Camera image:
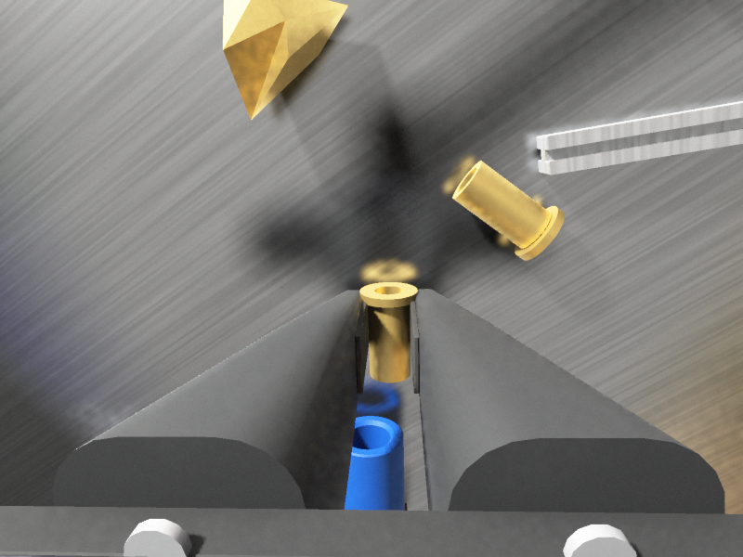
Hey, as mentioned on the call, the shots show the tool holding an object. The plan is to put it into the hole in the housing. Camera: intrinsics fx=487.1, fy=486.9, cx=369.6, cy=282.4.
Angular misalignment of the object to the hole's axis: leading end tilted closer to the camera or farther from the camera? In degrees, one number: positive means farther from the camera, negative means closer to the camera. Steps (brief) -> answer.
If it were straight, the object would be seen about 63° from end-on
It's seen about 63° from end-on
Its tail end leans 63 - 63 = 0°
Answer: 0
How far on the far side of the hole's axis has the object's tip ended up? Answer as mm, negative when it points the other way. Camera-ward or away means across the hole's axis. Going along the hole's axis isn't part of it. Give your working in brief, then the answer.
Leading end at [390, 373], hole at [368, 434]
Gap along the axis ≈ 16.6 mm
Pushed straight in, it lands at [391, 430]
Its miss has a component of 3.3 px farther from the camera
Scale that way ≈ 2.2 px/mm
Offset = 3.3 / 2.2 = 1.5 mm
Answer: 1.5
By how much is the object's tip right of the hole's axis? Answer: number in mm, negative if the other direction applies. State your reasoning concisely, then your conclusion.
Leading end at [390, 373], hole at [368, 434]
Gap along the axis ≈ 16.6 mm
Pushed straight in, it lands at [391, 430]
Its miss has a component of 22.7 px right
Scale that way ≈ 3.81 px/mm
Offset = 22.7 / 3.81 = 6.0 mm
Answer: 6.0
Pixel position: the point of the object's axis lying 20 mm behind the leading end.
[388, 298]
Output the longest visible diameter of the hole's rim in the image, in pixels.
43 px
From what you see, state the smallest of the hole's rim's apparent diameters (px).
25 px
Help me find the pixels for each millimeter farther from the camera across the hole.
2.2
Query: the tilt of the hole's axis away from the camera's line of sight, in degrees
56 degrees
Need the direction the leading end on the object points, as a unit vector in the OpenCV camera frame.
[0.03, 0.96, 0.28]
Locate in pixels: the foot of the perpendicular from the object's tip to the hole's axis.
[366, 376]
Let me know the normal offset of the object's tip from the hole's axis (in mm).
6.2 mm
